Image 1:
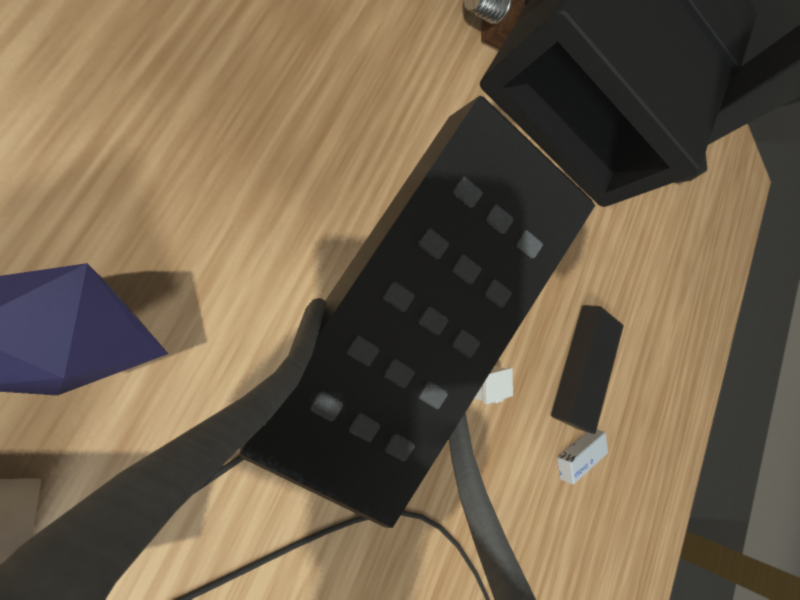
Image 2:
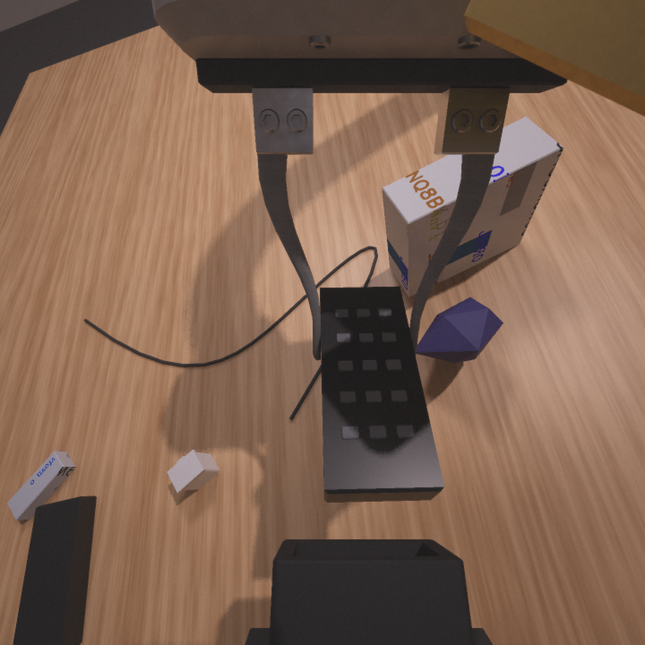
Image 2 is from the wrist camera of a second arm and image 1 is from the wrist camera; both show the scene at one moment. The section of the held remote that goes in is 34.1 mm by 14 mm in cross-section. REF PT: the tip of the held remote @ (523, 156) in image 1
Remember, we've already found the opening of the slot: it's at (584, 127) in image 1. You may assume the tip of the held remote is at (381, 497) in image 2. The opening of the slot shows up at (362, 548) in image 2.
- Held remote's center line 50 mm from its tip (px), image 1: (396, 352)
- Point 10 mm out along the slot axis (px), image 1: (569, 160)
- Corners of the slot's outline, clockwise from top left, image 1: (501, 88), (557, 41), (670, 167), (604, 193)
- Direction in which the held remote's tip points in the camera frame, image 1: [0.55, -0.83, 0.08]
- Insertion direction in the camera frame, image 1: [0.46, -0.82, 0.34]
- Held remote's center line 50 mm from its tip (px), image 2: (365, 354)
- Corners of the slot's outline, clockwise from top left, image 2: (296, 542), (422, 542), (440, 556), (292, 556)
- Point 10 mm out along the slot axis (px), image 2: (361, 506)
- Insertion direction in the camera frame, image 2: [0.00, 0.92, -0.38]
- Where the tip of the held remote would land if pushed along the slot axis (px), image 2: (384, 543)
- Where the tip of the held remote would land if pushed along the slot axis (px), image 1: (542, 119)

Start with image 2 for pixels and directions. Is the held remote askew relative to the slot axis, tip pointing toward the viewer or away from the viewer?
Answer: Toward

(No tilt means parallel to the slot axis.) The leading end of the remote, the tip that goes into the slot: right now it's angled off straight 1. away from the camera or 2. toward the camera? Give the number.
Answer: 2

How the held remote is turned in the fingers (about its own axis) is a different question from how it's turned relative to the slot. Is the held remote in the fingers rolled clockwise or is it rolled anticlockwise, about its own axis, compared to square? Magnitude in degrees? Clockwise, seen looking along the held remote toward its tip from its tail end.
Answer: 0°

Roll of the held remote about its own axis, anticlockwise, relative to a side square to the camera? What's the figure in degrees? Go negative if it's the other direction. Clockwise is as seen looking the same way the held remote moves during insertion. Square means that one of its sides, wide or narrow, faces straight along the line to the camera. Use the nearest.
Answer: 9

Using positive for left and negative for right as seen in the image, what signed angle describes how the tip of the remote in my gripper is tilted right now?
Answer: -3°

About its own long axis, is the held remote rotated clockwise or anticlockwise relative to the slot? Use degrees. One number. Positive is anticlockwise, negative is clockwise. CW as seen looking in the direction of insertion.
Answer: 0

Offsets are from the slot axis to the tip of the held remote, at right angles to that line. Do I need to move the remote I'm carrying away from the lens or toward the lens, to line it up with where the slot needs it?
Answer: I need to move it toward the lens.

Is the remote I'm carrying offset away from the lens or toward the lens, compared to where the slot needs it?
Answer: It's offset away from the lens.

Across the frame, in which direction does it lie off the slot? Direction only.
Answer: right

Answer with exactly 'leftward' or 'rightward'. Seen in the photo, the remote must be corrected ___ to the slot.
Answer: leftward
